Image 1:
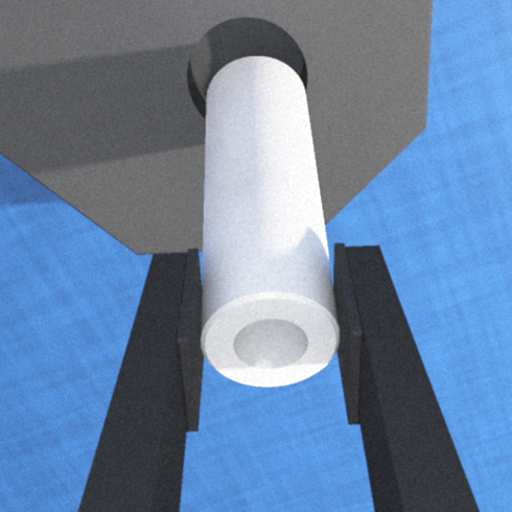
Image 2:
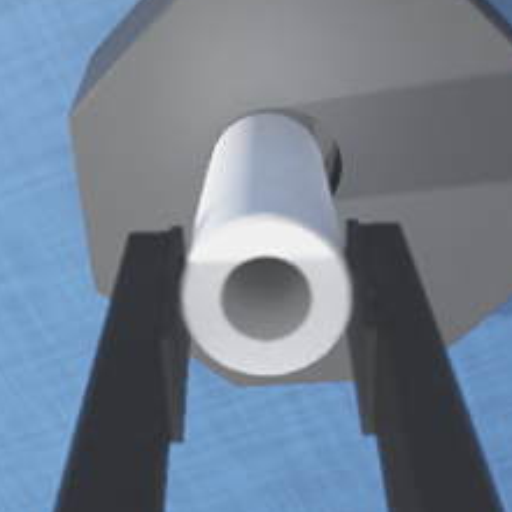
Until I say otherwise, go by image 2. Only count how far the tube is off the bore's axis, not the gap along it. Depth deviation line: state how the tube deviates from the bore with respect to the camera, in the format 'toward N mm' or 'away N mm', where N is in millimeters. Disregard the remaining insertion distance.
toward 3.6 mm
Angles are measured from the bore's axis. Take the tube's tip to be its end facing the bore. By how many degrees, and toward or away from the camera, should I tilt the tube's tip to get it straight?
14 degrees, toward the camera.
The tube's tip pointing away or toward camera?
away
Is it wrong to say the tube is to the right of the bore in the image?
Yes
